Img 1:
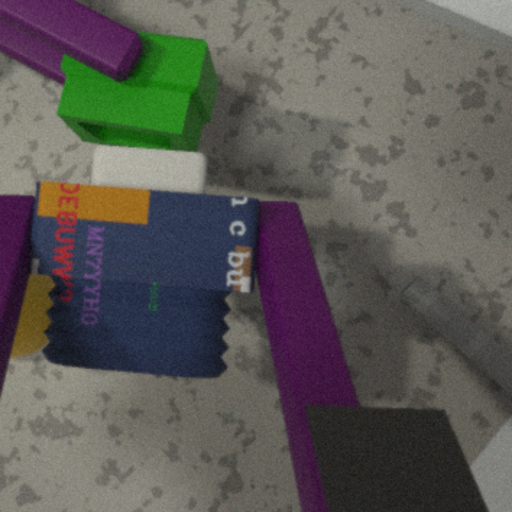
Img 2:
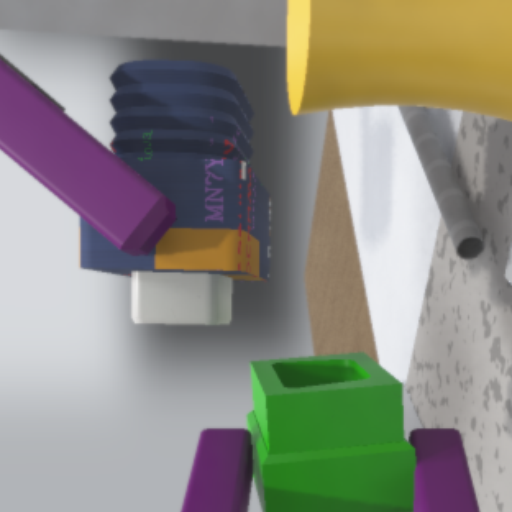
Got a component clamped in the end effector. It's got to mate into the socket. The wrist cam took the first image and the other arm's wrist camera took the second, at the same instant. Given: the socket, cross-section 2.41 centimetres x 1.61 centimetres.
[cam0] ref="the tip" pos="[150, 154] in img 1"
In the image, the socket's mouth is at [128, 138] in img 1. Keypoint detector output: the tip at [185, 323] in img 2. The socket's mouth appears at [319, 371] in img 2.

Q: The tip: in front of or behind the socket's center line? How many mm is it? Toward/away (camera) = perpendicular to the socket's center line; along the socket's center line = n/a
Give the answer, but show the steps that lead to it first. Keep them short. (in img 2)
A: Img 2: tip at [185, 323], socket at [319, 371]
Img 1: tip at [150, 154], socket at [128, 138]
Let g be the gap along the axis, d the offset away from img 2's camera, and s the offset to the right in img 2
s ≈ -24.7 mm
In img 2 it looks 10.8 mm out along the axis: 0.98 g + 0.2 d + 0.02 s = 10.8
In img 1 it looks 5.6 mm across the axis (right is positive): 0.98 d + 0.21 s = 5.6
Solving: g = 9.3 mm, d = 11.0 mm
Answer: 11.0 mm behind

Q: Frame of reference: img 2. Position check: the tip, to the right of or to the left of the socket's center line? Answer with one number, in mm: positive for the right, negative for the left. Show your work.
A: Tip at [185, 323], socket at [319, 371]
Gap along the axis ≈ 9.1 mm
Pushed straight in, it lands at [189, 369]
Its miss has a component of 129.5 px to the left
Scale that way ≈ 5.24 px/mm
Offset = 129.5 / 5.24 = 24.7 mm
Answer: -24.7

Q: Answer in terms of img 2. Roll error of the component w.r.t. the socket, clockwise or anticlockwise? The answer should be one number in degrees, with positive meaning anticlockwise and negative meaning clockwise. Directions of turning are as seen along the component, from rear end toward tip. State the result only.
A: -12

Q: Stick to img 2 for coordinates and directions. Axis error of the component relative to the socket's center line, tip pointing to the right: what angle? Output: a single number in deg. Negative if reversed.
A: -5

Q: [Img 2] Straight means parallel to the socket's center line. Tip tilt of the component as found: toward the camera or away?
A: As found, the tip is tilted 8° toward the camera.
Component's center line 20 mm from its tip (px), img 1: [143, 247]
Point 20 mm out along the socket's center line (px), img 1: [109, 214]
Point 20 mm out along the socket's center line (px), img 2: [313, 263]
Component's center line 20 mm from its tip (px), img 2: [186, 219]
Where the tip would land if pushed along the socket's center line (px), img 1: [160, 115]
